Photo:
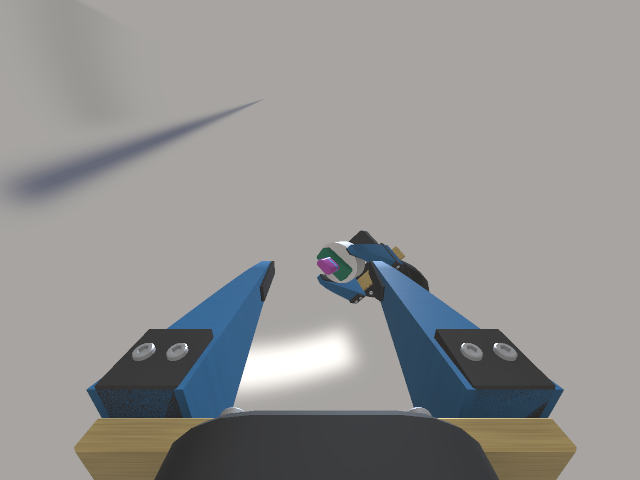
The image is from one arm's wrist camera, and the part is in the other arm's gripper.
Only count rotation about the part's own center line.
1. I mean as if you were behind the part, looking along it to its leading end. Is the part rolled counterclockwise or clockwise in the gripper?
clockwise

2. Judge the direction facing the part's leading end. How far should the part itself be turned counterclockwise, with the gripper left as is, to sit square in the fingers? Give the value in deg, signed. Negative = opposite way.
-7
